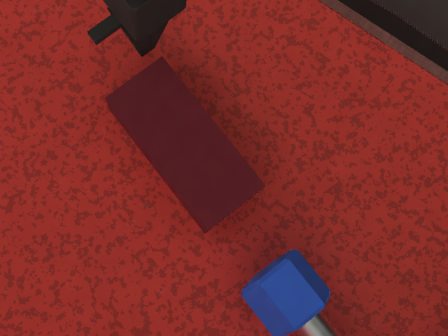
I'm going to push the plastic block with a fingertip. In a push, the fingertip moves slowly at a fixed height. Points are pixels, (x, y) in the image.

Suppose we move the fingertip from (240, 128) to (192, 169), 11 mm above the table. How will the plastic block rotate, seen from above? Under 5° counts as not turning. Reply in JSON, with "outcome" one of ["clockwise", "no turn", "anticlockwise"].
{"outcome": "clockwise"}
